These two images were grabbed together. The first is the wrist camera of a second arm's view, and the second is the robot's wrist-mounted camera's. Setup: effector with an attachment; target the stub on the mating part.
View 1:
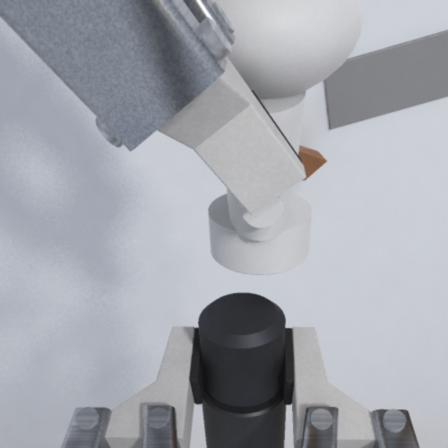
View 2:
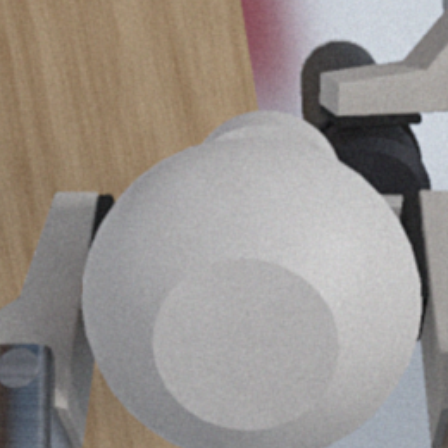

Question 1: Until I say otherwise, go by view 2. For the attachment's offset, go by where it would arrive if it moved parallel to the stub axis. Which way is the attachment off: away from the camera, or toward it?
toward

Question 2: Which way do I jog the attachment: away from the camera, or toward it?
away

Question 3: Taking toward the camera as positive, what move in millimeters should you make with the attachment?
-6.1 mm

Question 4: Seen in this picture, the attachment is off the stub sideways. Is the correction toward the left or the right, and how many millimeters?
Toward the right, 16.9 mm

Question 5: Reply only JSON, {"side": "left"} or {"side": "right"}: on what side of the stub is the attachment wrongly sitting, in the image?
{"side": "left"}
